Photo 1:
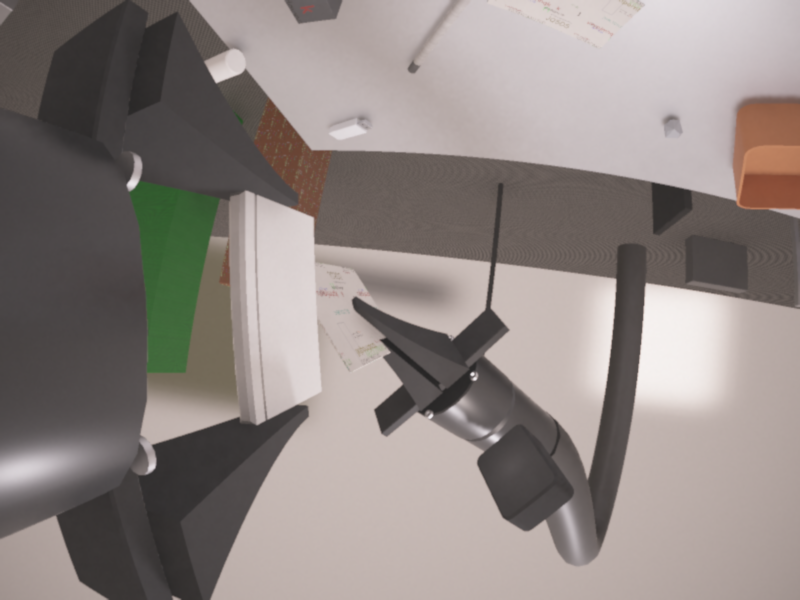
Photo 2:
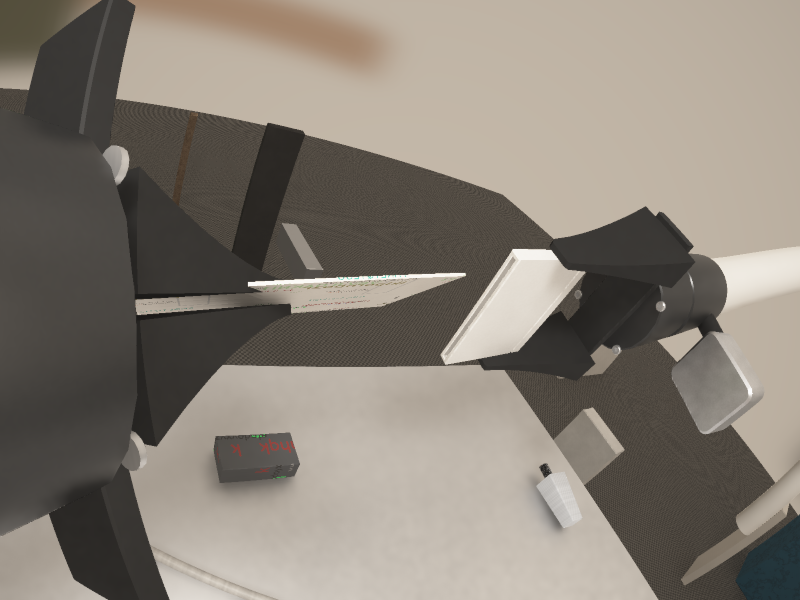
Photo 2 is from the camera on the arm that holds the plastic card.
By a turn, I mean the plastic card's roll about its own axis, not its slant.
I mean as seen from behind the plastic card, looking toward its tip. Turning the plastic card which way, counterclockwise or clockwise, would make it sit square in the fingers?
clockwise

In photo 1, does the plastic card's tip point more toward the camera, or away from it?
toward

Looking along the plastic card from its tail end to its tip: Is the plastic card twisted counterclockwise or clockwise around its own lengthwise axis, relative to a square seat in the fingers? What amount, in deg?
counterclockwise, 9 degrees

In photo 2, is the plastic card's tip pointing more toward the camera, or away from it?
away

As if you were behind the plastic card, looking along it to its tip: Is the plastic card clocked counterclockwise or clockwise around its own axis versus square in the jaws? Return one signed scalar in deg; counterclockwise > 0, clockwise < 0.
9
